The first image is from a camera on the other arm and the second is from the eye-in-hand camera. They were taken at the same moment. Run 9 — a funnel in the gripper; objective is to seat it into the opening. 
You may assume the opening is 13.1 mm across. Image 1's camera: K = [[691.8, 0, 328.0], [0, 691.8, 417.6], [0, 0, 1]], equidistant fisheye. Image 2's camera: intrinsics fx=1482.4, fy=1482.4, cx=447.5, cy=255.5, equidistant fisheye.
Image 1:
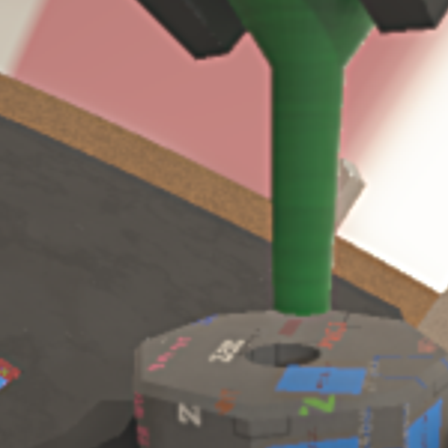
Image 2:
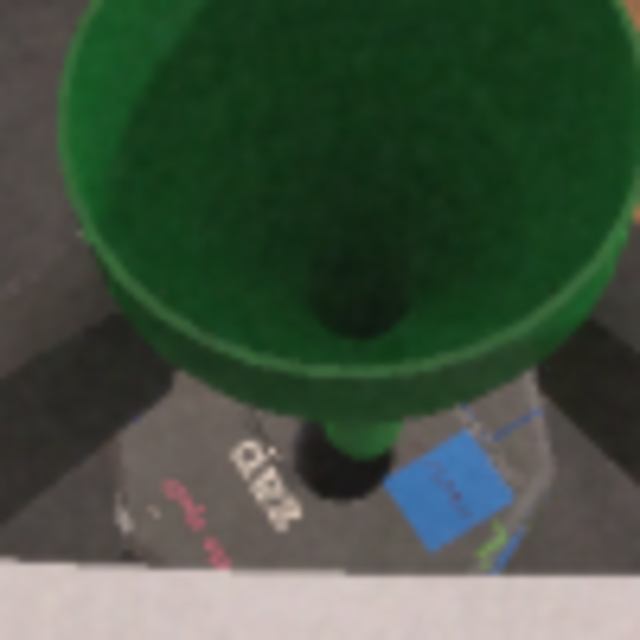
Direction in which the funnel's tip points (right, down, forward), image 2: [-0.04, 0.42, 0.91]
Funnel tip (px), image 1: (301, 308)
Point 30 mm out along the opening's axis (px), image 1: (279, 176)
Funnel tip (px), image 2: (363, 420)
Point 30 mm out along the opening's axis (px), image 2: (326, 370)
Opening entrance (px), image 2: (342, 451)
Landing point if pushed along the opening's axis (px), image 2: (366, 440)
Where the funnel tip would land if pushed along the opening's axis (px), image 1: (302, 355)
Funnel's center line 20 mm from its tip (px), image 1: (304, 187)
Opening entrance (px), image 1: (283, 354)
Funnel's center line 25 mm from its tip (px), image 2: (361, 345)
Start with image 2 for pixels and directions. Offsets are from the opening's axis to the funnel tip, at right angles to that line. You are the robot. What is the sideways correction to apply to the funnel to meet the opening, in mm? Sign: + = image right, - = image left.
-3.2 mm
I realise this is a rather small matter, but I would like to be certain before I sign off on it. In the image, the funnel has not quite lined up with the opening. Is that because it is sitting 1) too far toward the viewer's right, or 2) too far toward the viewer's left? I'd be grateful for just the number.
1
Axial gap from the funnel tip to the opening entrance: 8.2 mm
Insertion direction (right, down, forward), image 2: [-0.01, 0.41, 0.91]
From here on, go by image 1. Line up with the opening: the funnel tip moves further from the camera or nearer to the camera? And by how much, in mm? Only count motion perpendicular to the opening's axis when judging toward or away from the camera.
1.0 mm further
